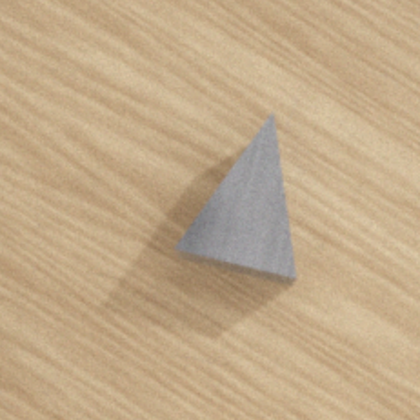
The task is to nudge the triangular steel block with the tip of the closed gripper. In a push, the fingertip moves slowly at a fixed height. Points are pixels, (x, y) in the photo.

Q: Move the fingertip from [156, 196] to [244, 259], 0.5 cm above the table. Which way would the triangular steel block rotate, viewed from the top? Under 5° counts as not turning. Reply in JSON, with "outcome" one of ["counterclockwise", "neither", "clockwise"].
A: {"outcome": "counterclockwise"}
